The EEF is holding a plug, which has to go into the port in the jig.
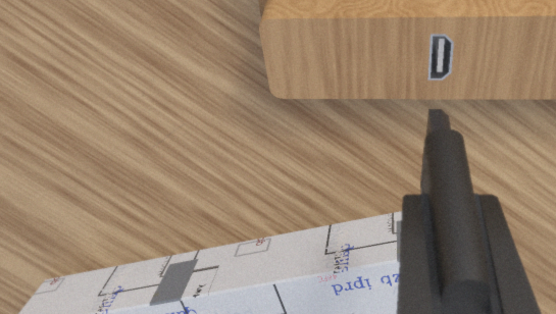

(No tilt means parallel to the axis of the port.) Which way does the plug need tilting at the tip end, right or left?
Right
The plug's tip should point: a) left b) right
b
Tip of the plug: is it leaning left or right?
Left.
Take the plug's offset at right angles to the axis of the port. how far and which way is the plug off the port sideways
3 mm left
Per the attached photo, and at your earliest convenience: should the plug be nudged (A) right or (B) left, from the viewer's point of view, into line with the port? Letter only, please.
A
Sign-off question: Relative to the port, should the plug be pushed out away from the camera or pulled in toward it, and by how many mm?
Out away from the camera, 3 mm
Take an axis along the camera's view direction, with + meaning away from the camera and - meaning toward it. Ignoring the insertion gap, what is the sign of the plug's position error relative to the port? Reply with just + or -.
-
